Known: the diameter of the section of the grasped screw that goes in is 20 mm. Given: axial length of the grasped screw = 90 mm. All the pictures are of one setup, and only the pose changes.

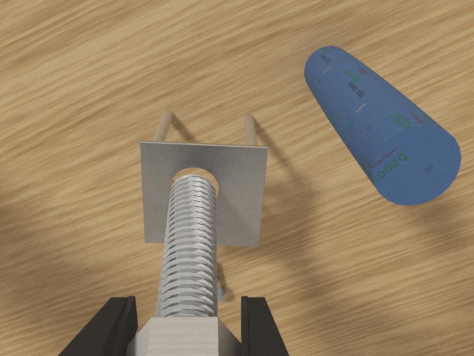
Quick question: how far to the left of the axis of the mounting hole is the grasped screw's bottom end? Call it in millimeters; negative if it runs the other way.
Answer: 0
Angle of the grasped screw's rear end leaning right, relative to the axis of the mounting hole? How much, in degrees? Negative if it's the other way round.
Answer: 3
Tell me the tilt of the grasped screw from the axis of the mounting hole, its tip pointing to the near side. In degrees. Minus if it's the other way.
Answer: 9
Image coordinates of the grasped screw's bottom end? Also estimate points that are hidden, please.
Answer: (193, 191)
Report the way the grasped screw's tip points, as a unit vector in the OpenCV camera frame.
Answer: [-0.05, -0.59, 0.80]
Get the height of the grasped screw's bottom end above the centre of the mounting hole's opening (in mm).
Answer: 2 mm

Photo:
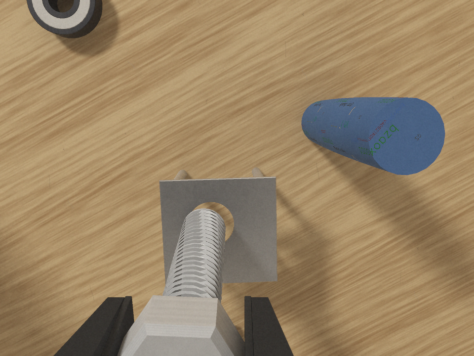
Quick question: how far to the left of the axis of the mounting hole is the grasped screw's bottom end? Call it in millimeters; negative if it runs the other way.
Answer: 3
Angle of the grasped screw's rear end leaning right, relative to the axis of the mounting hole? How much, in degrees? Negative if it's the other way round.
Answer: -1
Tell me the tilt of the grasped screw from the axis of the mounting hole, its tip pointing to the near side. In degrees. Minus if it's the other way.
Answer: 10
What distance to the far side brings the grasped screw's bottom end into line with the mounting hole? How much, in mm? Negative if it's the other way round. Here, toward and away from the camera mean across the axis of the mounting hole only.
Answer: 0
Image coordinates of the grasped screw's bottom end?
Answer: (204, 227)
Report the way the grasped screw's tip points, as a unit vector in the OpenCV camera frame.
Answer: [0.00, -0.34, 0.94]
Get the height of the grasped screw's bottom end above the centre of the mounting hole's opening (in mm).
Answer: 4 mm

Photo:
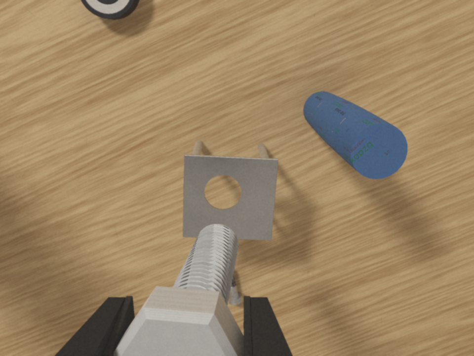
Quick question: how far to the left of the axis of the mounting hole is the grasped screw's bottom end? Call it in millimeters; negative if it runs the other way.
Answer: 2
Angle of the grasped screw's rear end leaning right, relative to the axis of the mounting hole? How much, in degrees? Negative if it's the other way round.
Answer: -6
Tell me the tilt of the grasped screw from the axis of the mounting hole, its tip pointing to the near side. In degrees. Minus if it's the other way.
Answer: -5
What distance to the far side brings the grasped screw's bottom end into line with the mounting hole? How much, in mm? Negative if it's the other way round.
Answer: -5
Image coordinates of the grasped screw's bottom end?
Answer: (217, 243)
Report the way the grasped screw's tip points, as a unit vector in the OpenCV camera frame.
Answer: [0.07, -0.22, 0.97]
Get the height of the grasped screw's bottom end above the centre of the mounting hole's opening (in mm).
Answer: 57 mm

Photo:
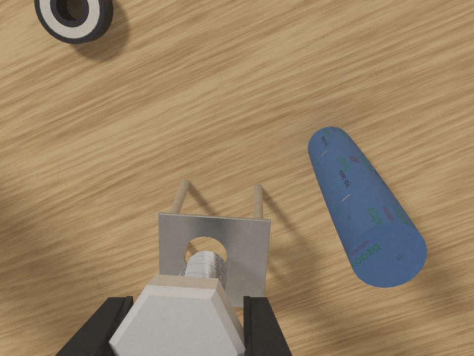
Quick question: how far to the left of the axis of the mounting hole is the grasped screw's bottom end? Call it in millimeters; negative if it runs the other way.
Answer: -2
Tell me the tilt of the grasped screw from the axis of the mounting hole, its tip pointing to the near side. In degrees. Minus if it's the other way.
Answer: -21
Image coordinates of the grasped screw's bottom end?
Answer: (206, 271)
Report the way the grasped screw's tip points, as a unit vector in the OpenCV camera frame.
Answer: [0.01, -0.02, 1.00]
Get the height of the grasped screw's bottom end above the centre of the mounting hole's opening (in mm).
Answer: 13 mm

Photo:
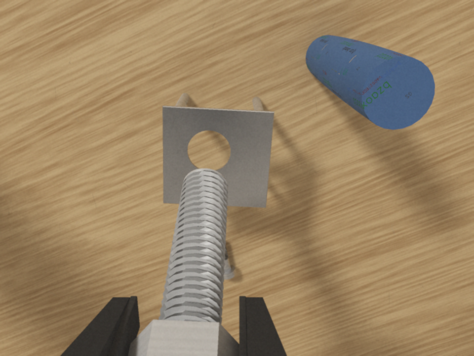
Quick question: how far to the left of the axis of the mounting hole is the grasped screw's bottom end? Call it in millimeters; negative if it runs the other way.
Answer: -1
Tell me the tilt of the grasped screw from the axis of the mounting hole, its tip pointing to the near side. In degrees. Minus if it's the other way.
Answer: 18
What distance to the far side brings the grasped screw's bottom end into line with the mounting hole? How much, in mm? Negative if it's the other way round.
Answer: -5
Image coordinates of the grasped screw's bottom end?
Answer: (205, 185)
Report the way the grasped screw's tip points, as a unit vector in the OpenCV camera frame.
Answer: [0.01, -0.64, 0.77]
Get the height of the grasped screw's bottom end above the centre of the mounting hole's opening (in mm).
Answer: 32 mm

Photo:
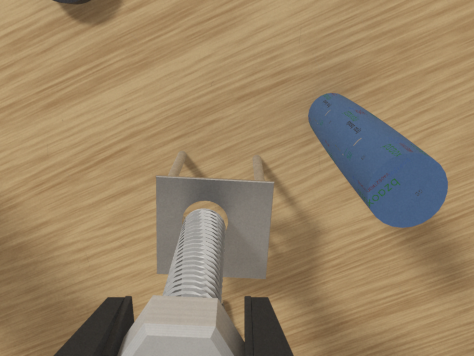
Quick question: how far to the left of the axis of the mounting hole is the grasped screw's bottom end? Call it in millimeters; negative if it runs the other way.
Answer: 0
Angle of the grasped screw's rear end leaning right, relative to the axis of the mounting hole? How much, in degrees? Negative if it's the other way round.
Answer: 0
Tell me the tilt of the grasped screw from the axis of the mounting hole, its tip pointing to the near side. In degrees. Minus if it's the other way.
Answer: 0
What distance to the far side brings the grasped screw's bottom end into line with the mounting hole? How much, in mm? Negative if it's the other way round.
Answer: 0
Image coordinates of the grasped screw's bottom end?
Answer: (204, 227)
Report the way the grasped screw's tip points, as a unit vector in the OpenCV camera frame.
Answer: [0.00, -0.34, 0.94]
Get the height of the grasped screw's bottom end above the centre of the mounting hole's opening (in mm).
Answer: 6 mm

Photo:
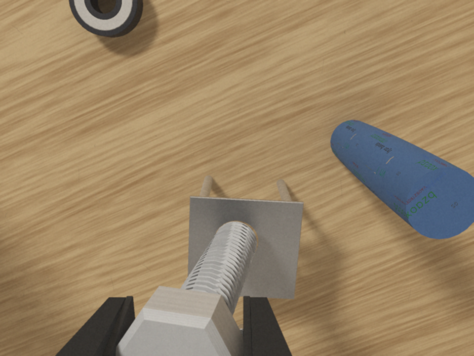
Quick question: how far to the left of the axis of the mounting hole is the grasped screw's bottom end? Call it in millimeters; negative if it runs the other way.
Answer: 0
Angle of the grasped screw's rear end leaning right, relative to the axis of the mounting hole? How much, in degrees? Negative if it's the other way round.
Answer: -10
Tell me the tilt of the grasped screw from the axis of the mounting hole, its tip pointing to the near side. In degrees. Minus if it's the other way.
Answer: -1
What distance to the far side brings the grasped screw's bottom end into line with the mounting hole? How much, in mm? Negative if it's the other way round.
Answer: 4
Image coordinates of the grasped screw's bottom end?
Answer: (236, 241)
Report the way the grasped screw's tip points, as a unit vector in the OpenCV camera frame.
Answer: [0.18, -0.24, 0.95]
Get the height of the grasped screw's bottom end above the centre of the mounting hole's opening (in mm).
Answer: 10 mm

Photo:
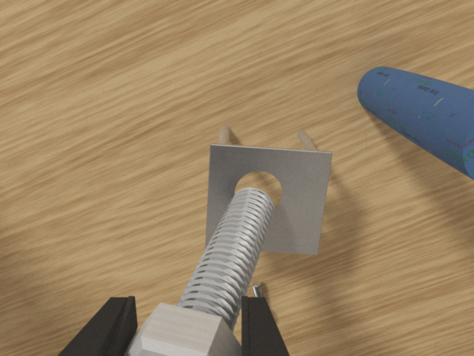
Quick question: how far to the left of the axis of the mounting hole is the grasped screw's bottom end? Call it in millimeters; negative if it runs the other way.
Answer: 3
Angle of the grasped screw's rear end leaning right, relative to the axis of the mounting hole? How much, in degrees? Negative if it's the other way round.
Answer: -16
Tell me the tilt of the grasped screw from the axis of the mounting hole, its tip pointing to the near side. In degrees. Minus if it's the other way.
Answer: 10
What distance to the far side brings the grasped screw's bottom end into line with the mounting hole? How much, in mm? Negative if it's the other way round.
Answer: -3
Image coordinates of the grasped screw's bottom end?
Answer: (253, 205)
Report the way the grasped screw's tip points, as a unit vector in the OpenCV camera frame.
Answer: [0.26, -0.50, 0.83]
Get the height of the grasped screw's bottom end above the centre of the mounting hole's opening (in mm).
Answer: 6 mm
